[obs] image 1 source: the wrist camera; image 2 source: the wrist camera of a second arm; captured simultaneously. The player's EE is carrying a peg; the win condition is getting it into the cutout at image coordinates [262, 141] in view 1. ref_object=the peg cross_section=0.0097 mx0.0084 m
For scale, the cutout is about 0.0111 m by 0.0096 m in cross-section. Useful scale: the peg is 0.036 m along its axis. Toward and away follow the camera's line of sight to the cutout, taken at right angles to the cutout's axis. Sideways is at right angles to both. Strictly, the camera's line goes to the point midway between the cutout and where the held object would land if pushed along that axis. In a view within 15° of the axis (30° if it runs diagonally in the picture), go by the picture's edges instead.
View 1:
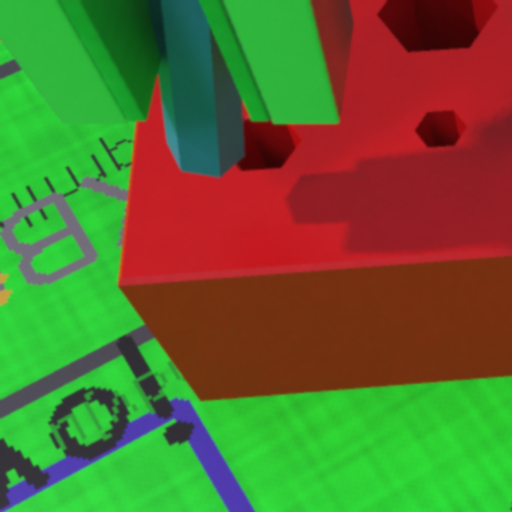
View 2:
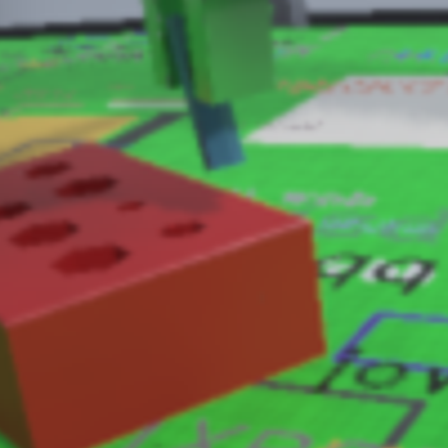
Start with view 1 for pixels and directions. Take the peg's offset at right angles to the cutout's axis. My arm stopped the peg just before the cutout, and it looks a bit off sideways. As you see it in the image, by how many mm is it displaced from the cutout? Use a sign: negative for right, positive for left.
+7.4 mm
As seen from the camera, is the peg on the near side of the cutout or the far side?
near
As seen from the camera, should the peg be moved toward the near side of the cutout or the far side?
far
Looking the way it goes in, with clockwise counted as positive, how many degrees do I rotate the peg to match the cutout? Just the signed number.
-5.3
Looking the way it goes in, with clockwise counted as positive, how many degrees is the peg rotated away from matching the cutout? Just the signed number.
+5.3
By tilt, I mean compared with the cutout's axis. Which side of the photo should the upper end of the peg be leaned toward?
The left.
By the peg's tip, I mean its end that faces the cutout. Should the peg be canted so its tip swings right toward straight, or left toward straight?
Right
